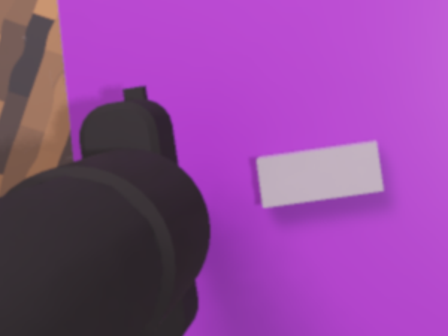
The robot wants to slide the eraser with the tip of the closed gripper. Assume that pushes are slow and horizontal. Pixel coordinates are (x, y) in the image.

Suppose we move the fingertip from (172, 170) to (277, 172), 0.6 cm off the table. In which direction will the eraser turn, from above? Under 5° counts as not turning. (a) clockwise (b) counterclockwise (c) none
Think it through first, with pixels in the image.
In the image, it goes mostly right.
The center of mass is at (320, 173).
The push's line passes through the center of mass.
Pushing right, through the center of mass, slides it with almost no turn.
Answer: c
